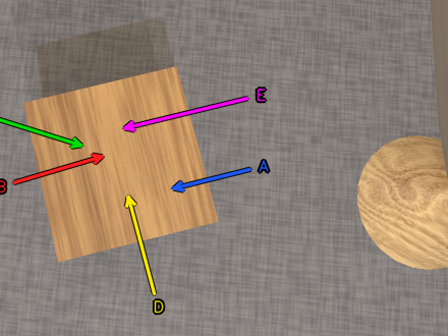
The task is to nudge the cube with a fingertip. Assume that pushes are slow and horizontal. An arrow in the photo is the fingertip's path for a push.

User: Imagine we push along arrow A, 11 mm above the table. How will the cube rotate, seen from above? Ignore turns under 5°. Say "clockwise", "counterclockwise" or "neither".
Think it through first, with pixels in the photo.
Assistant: The push goes from (250, 169) to (174, 188).
In the photo, it goes mostly left.
The center of mass is at (119, 166).
The push's line passes below the center of mass.
Pushing left, below the center of mass, turns it clockwise.
Answer: clockwise
